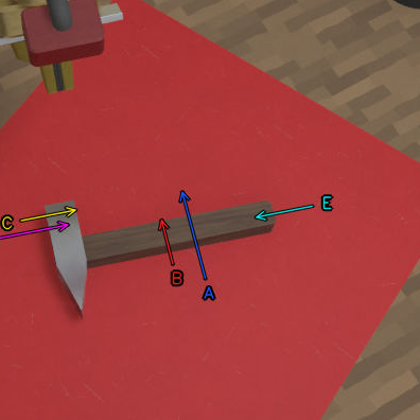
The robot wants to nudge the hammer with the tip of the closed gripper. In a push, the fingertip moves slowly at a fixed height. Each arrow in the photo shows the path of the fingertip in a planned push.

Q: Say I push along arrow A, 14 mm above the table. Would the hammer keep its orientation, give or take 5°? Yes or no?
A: No
